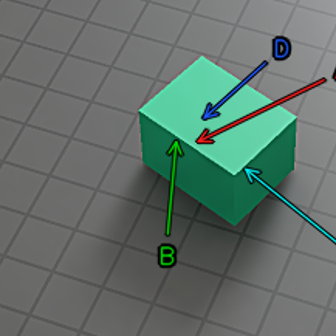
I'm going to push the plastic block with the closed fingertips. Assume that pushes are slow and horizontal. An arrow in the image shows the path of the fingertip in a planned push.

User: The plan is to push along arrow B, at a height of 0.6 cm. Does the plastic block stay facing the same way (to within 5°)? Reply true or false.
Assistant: false
